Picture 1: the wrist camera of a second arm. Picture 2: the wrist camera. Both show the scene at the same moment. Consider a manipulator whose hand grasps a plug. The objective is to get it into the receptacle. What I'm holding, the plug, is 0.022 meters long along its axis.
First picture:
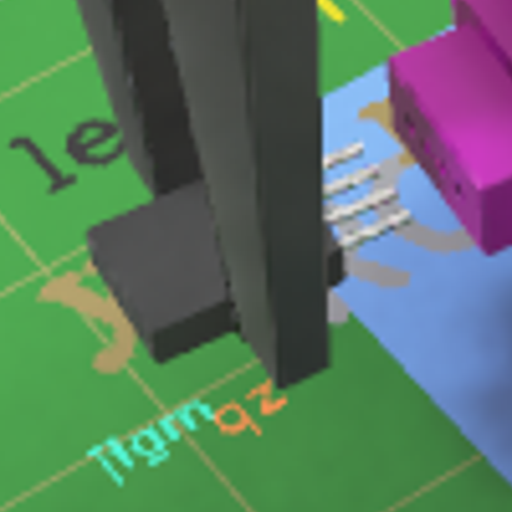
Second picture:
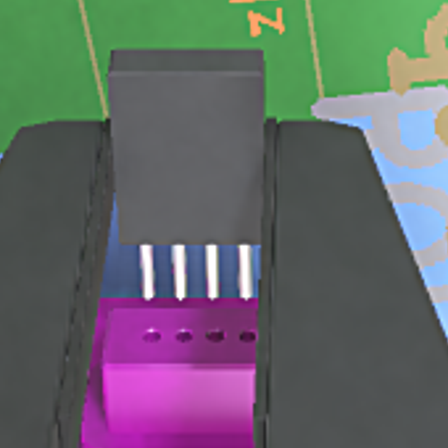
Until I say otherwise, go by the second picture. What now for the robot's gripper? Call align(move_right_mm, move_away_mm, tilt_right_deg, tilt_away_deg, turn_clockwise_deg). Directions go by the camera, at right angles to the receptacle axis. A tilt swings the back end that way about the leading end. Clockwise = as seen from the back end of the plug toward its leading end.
align(0.1, 0.0, 0, 0, 0)
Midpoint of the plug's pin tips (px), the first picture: (385, 181)
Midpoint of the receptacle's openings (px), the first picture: (434, 158)
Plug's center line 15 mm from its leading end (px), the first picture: (202, 261)
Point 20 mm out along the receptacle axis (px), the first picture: (191, 265)
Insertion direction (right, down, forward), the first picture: [0.88, -0.44, 0.20]
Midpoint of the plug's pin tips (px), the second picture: (197, 294)
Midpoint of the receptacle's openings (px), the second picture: (199, 335)
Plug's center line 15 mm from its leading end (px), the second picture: (189, 136)
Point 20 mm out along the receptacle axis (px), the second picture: (190, 126)
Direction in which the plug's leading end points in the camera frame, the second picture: [0.00, 0.81, 0.58]
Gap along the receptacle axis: 4.1 mm
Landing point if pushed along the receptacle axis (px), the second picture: (199, 335)
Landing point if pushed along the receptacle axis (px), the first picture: (434, 159)
